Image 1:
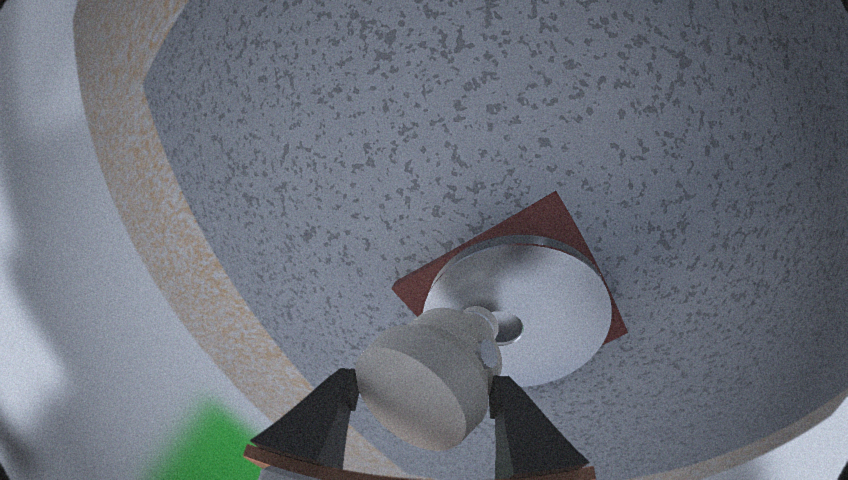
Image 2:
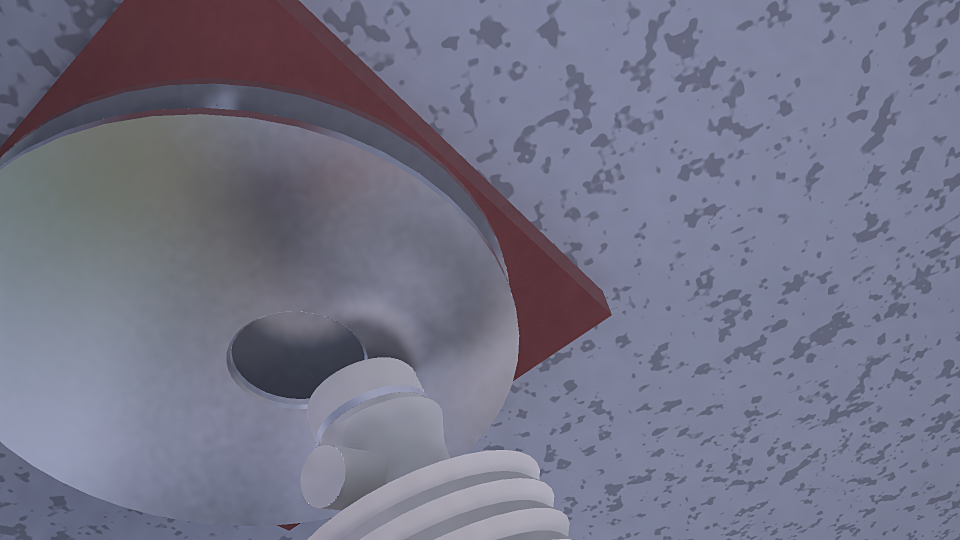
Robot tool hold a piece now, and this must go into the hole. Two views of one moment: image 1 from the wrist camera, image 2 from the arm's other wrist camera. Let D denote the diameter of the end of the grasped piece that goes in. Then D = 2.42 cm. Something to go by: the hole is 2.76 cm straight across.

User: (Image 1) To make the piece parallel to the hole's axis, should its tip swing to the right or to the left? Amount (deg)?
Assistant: Left, 18°
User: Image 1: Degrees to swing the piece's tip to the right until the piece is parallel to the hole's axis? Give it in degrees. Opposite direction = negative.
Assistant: -18
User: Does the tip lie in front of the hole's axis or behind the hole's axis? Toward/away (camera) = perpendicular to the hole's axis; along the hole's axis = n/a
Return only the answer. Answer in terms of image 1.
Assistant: In front
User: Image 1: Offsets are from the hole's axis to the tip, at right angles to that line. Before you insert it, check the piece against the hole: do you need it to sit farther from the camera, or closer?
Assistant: Farther
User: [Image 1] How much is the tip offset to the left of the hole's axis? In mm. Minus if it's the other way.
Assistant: 12.1
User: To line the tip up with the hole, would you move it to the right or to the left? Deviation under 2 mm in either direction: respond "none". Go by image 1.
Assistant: Right
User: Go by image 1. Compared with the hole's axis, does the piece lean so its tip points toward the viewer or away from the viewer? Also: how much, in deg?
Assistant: Away, 12°
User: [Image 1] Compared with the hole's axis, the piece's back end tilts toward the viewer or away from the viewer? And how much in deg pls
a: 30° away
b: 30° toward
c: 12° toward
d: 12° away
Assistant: c
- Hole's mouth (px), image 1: (499, 329)
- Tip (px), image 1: (479, 324)
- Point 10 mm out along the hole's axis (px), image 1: (498, 341)
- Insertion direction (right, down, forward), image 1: [0.25, -0.44, 0.86]
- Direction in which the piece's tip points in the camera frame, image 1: [0.54, -0.21, 0.81]
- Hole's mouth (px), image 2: (298, 363)
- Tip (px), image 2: (361, 393)
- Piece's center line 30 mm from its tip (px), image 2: (413, 518)
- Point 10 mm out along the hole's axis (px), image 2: (294, 398)
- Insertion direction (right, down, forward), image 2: [-0.11, -0.62, 0.78]
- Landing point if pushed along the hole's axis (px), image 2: (361, 377)
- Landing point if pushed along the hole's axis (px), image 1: (480, 319)
